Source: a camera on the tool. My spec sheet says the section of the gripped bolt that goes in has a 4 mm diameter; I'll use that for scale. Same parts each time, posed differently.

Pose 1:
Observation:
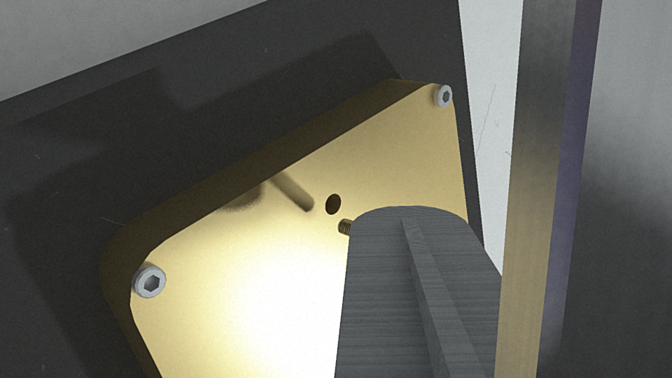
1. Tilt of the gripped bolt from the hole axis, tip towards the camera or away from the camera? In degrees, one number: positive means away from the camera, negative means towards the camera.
2
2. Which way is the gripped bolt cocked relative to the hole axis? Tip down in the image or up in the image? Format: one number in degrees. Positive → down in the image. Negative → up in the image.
1
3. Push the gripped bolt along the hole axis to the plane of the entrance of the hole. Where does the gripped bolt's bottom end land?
(326, 219)

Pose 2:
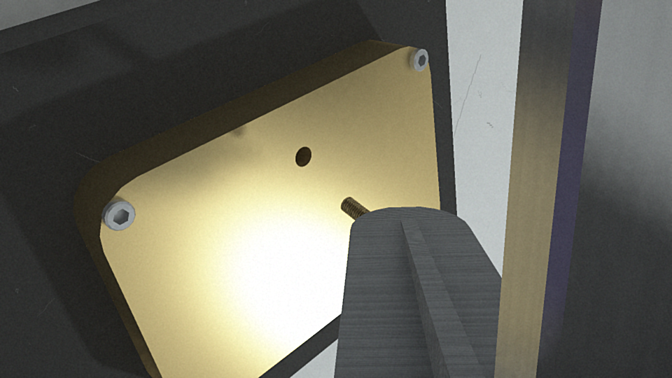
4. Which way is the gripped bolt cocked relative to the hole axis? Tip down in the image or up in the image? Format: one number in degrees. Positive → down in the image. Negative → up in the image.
-10
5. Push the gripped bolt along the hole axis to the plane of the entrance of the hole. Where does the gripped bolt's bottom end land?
(296, 180)

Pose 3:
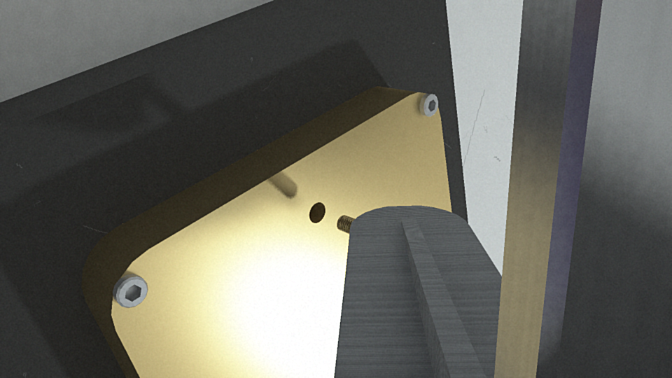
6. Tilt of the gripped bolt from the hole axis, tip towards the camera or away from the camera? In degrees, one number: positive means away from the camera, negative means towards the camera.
0
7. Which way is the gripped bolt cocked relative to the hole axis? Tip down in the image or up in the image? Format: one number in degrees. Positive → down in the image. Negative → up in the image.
0
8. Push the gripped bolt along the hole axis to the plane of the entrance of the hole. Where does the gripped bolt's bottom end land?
(317, 212)
